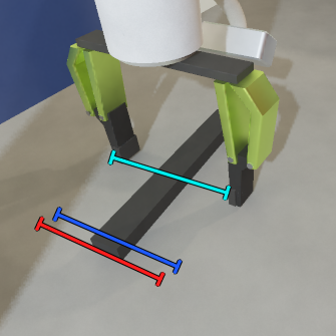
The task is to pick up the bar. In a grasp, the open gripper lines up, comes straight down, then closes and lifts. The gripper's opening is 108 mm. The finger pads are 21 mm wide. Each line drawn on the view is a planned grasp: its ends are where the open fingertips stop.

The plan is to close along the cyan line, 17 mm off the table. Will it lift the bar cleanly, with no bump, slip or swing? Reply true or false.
false
